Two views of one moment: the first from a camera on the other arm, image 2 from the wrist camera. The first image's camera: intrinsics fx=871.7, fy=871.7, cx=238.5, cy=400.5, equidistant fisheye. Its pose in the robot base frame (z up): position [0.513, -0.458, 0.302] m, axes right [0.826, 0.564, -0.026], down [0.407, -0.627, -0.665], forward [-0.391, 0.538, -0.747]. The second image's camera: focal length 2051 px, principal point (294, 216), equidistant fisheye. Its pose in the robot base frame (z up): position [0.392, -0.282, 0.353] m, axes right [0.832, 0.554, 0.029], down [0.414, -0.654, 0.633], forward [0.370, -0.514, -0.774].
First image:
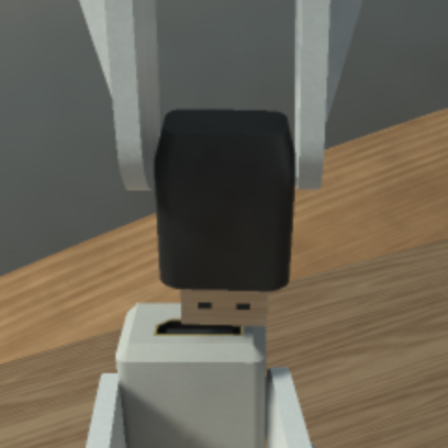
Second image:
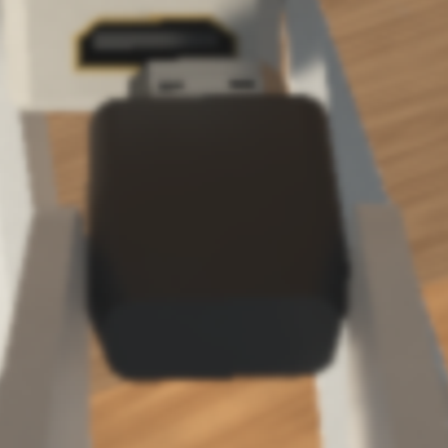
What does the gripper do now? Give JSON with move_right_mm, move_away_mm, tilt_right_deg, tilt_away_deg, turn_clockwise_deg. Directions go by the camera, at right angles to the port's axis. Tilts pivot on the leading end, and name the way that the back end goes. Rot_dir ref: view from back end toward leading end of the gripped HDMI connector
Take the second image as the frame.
{"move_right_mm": -4.6, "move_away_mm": -2.0, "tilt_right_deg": -2, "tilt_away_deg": -9, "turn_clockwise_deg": 0}
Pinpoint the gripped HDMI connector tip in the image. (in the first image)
(224, 317)
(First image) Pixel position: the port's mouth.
(199, 327)
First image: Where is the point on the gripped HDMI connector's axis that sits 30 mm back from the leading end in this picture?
(225, 159)
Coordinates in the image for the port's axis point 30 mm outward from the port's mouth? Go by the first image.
(192, 161)
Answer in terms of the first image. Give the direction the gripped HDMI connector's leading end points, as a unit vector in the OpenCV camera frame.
[-0.01, 0.71, 0.71]
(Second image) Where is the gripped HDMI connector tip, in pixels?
(205, 80)
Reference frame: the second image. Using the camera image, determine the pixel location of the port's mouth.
(155, 43)
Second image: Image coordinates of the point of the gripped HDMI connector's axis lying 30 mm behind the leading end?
(218, 289)
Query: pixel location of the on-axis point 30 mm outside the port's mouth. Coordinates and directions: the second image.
(146, 191)
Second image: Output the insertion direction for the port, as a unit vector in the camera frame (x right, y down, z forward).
[-0.04, -0.45, 0.89]
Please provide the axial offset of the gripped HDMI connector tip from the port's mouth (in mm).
3 mm
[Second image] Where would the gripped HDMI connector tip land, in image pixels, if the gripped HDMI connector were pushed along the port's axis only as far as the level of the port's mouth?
(205, 66)
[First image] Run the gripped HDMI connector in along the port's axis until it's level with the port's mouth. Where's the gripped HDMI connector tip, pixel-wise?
(225, 334)
